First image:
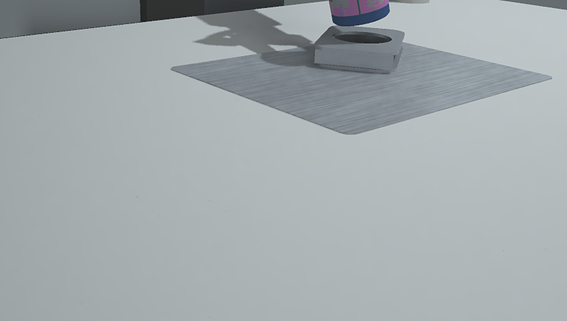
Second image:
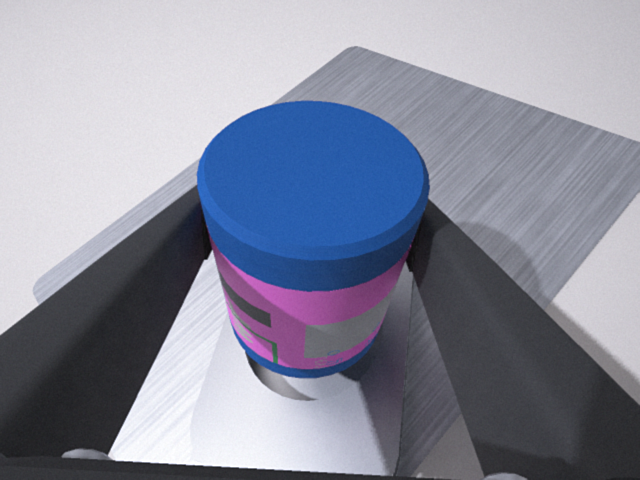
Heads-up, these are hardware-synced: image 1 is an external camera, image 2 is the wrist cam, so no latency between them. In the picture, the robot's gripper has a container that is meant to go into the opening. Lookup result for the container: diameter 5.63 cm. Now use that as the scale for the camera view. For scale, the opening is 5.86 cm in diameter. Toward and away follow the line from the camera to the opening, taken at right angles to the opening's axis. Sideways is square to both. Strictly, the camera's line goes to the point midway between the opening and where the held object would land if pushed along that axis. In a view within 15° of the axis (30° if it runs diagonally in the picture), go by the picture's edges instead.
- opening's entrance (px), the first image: [361, 37]
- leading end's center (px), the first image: [361, 17]
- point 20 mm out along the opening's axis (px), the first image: [363, 16]
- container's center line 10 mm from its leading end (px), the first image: [359, 7]
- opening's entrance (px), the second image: [311, 326]
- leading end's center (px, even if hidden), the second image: [306, 306]
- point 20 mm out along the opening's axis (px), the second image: [299, 305]
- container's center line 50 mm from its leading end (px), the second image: [311, 216]
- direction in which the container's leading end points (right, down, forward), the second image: [-0.04, 0.63, 0.78]
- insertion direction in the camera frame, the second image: [0.21, 0.57, 0.80]
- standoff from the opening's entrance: 18.9 mm
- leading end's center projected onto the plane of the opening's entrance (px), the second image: [316, 326]
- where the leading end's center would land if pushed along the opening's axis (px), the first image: [359, 37]
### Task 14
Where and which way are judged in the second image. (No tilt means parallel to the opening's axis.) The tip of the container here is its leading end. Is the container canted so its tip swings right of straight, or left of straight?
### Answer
Left
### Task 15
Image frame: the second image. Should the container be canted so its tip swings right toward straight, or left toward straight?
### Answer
Right
